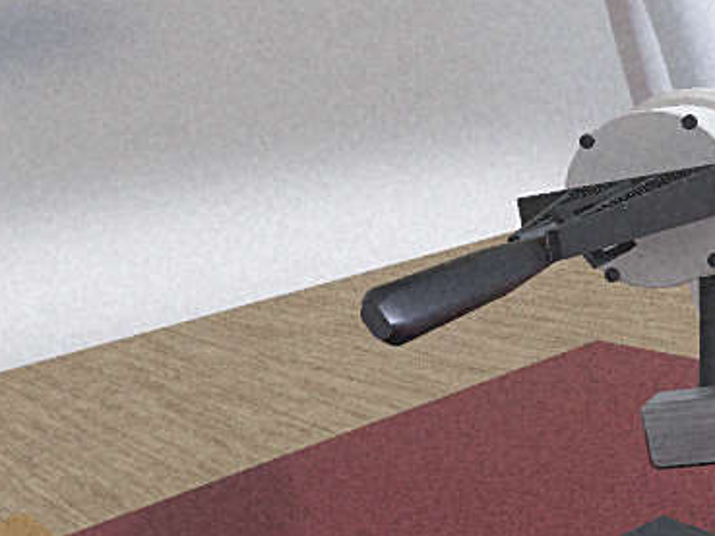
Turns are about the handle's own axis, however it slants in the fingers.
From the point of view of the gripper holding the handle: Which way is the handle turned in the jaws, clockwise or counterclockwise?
Clockwise
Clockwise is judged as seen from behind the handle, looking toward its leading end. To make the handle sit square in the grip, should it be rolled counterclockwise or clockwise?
Counterclockwise
